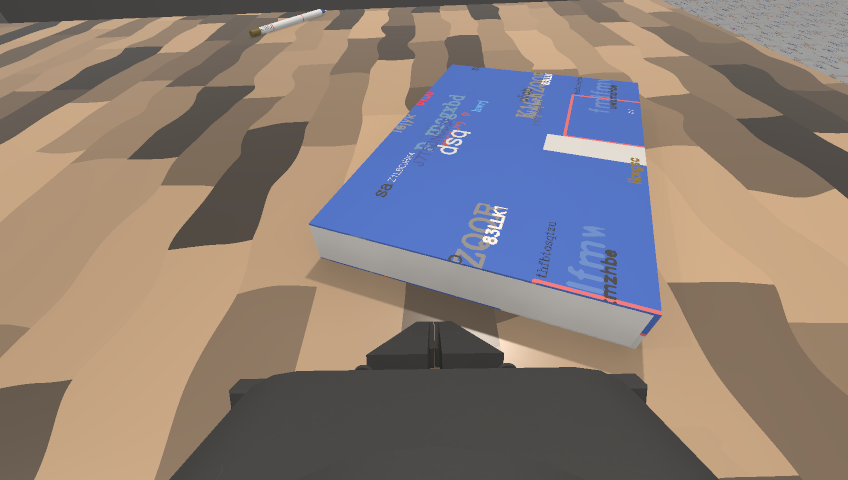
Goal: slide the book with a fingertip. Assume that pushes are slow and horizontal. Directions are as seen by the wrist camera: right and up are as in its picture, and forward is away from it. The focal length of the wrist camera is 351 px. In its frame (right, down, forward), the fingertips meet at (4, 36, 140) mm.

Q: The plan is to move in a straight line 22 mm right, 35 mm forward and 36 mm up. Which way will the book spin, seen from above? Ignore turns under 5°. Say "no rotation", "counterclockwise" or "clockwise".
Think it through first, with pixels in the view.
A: The push goes from (434, 330) to (475, 239).
In the view, it goes mostly up.
The center of mass is at (509, 153). Projected to the push's height, it's at (508, 163).
The push's line passes through the center of mass.
Pushing up, through the center of mass, slides it with almost no turn.
Answer: no rotation

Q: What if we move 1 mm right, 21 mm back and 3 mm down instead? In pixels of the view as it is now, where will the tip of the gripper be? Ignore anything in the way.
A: (439, 354)

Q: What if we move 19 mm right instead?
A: (482, 330)
